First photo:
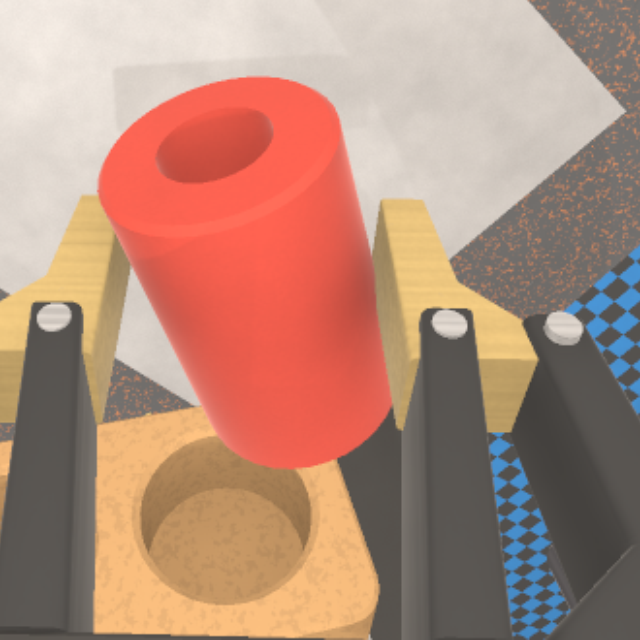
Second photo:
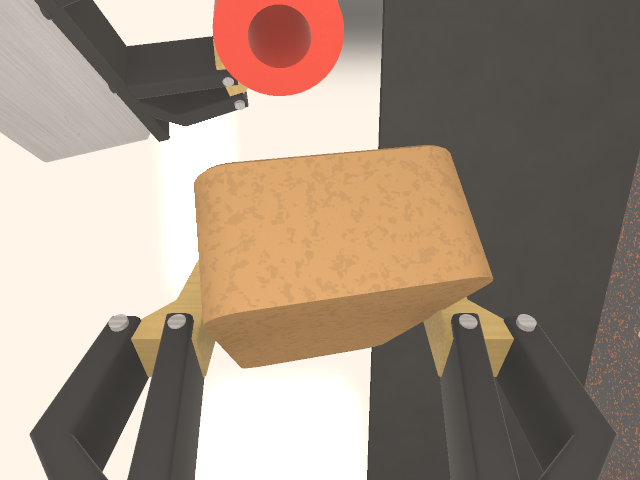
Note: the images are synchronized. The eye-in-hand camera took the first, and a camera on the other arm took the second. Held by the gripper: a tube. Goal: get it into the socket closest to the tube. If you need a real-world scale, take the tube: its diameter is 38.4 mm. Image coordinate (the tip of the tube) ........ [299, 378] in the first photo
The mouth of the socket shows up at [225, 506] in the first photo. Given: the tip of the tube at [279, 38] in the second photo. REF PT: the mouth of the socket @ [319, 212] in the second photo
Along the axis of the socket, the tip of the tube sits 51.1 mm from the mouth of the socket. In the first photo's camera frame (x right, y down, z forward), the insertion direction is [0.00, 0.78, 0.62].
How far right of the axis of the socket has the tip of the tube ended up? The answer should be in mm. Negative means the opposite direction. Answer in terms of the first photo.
14.8

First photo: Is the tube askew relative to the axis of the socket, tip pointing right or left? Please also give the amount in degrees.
Right, 16°

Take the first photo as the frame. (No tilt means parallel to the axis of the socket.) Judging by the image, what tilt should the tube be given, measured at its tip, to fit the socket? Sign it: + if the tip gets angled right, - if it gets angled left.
-16°

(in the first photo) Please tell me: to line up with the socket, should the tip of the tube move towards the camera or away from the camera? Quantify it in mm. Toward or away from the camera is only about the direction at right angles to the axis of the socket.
Away, 0.7 mm

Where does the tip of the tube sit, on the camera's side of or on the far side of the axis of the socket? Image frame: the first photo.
Camera's side

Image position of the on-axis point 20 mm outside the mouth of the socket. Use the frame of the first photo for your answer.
[225, 459]

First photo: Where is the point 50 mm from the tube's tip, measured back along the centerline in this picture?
[229, 186]

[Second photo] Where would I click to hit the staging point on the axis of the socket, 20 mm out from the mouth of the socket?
[308, 152]

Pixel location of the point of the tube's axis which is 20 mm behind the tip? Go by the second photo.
[275, 7]

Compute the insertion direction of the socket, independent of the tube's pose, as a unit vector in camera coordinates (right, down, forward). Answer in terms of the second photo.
[0.17, 0.92, -0.36]

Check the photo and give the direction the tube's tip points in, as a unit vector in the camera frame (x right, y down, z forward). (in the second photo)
[0.12, 0.79, -0.60]

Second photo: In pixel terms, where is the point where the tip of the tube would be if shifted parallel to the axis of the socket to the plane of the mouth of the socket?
[307, 188]

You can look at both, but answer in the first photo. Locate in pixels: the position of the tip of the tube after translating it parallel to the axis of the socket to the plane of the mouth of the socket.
[288, 512]

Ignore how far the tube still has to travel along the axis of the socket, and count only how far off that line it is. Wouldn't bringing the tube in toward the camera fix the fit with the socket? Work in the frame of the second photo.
No
